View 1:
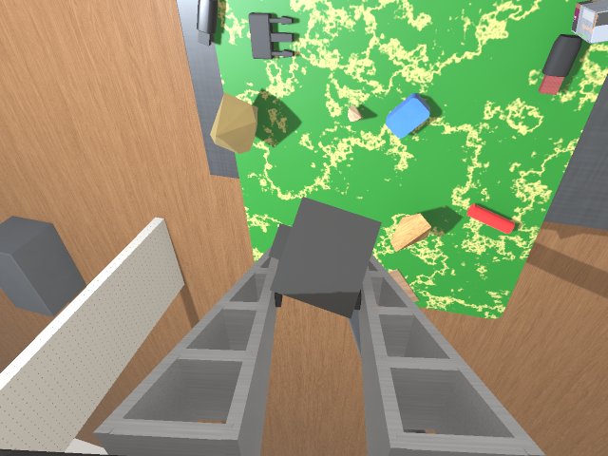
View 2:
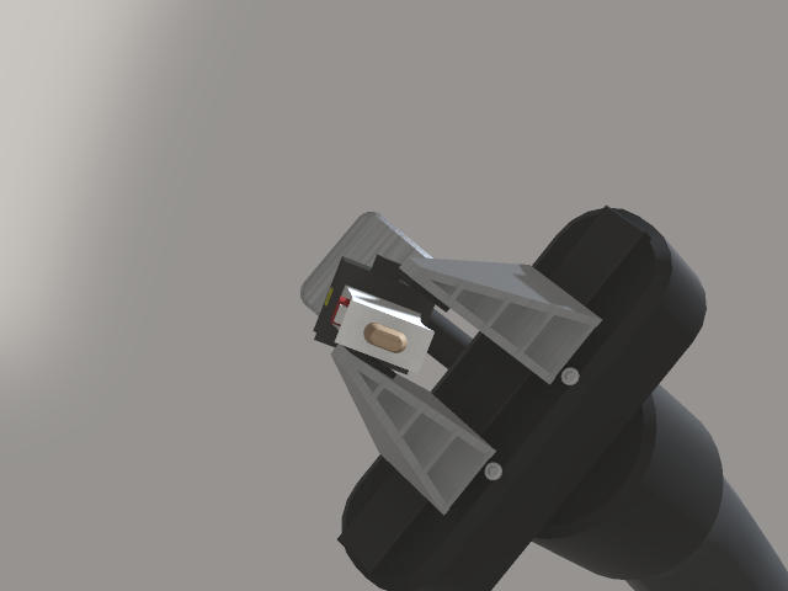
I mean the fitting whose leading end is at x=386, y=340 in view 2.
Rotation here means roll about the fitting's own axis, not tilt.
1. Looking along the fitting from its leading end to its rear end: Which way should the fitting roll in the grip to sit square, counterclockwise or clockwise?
clockwise
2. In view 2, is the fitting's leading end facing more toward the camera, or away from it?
toward
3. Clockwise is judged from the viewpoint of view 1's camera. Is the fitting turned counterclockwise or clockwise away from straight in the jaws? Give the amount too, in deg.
clockwise, 17.3°
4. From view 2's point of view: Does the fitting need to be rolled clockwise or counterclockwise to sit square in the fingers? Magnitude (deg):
clockwise, 17.3°
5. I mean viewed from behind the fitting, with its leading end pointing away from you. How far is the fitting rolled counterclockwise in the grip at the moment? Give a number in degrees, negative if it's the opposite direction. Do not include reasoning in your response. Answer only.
-17.3
